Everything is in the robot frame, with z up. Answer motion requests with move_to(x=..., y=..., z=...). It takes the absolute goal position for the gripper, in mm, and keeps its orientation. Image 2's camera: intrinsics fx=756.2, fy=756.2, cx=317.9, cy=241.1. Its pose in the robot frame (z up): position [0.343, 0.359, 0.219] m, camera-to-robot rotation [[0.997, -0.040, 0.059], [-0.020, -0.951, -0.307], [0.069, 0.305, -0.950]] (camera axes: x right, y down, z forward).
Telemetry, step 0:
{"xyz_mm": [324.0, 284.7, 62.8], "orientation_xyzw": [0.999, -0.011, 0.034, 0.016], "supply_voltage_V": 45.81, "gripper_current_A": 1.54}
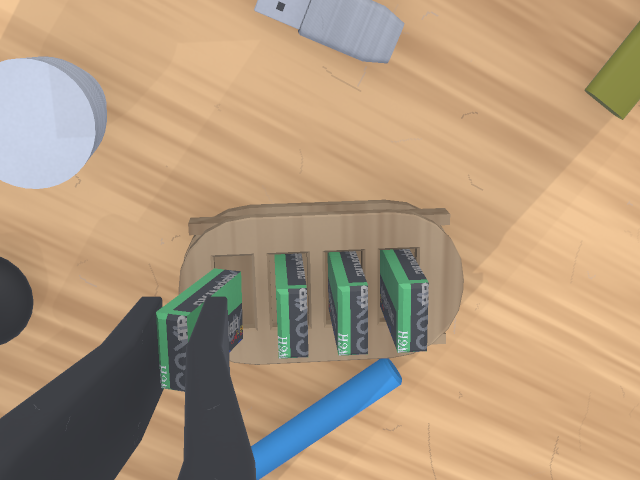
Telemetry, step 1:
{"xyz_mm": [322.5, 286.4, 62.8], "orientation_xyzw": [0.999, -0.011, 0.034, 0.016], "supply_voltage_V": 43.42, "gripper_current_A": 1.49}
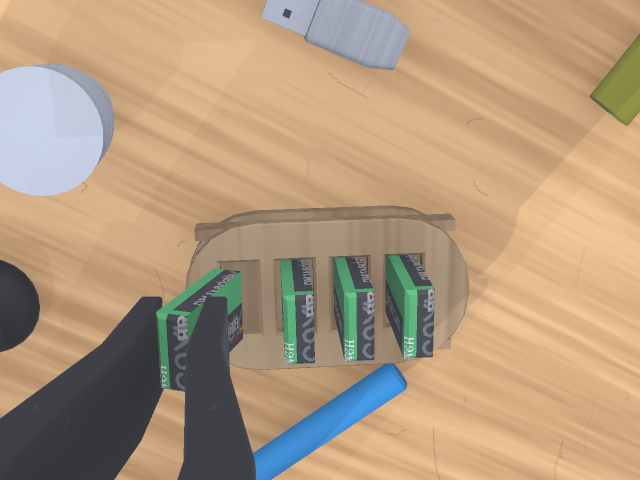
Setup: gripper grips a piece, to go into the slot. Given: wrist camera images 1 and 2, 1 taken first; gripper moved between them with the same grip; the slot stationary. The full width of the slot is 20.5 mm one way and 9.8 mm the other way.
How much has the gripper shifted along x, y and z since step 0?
[-1.5, 1.7, 0.0]
